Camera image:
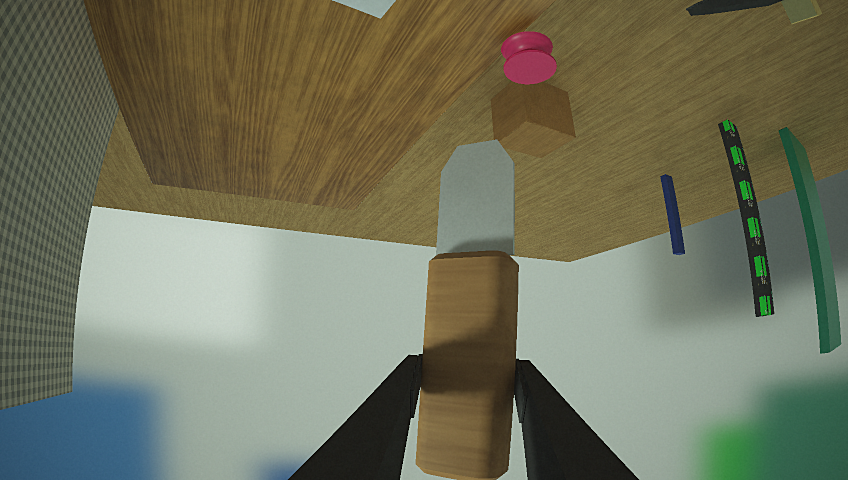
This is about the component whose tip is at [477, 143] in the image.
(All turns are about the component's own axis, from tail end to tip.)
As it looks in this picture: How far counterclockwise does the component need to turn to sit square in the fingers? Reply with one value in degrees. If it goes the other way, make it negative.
-24.2

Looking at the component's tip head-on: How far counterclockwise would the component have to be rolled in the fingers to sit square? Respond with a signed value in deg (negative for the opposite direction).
24.2

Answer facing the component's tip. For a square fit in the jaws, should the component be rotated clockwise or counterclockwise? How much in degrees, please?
counterclockwise, 24.2 degrees

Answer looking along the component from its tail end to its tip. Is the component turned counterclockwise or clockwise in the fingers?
counterclockwise
